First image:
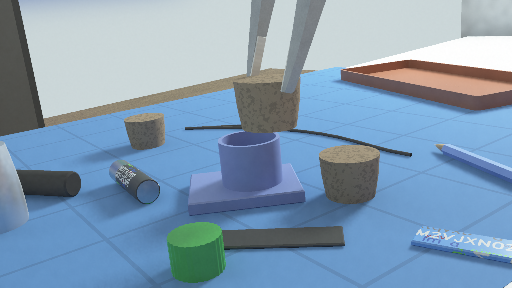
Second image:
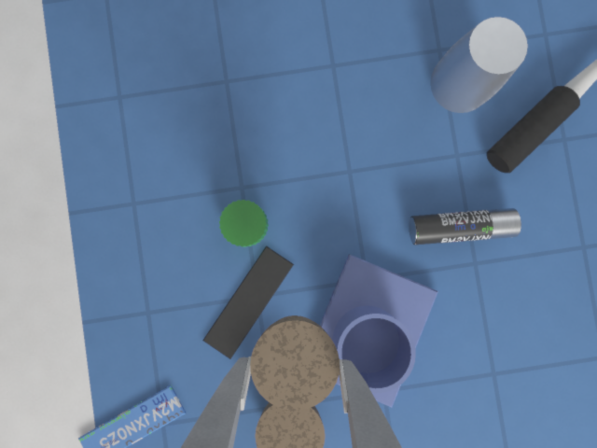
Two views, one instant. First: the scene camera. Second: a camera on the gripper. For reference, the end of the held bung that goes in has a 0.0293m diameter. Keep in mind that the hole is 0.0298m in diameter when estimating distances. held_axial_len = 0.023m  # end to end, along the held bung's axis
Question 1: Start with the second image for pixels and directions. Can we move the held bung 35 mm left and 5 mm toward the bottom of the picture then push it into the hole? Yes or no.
No. That move goes the wrong way. Tilt the held bung's tail end 2 degrees toward the top of the picture, pivoting on its leading end. Move the held bung 35 mm right and 5 mm toward the bottom of the picture. Then slide it straight in.
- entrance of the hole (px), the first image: (248, 138)
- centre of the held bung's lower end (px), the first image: (269, 126)
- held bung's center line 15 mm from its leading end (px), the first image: (267, 95)
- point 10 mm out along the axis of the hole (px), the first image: (247, 120)
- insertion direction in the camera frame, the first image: [0.09, 0.96, 0.28]
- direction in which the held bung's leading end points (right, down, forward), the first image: [0.06, 0.97, 0.25]
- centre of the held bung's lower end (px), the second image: (294, 347)
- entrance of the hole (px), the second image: (376, 353)
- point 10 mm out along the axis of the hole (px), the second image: (380, 359)
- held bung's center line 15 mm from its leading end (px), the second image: (294, 359)
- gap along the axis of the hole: 14 mm
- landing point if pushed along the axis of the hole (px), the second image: (294, 340)
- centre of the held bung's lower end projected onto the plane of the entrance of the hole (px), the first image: (272, 154)
